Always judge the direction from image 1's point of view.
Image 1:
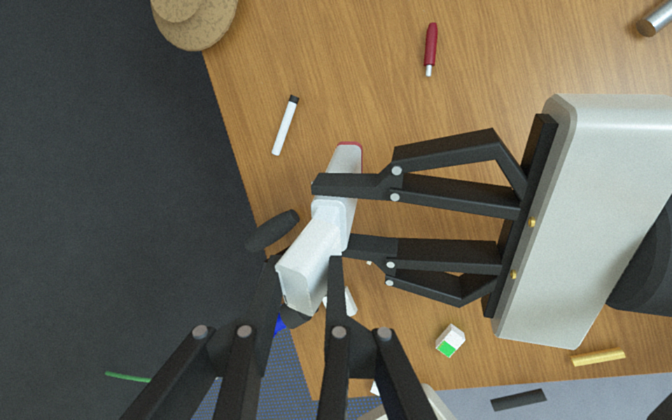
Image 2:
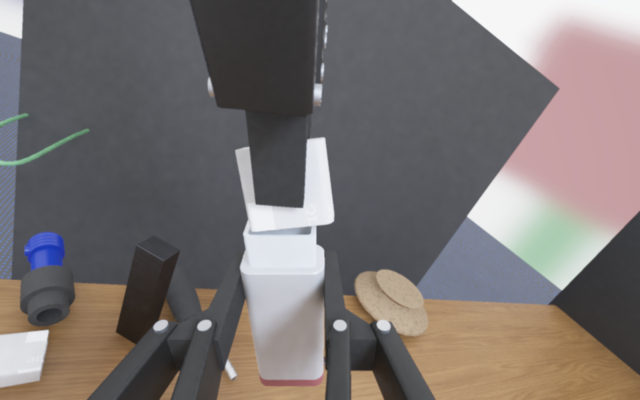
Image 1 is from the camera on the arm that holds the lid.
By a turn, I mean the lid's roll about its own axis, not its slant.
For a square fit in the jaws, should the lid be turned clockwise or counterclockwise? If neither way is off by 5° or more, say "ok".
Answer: ok
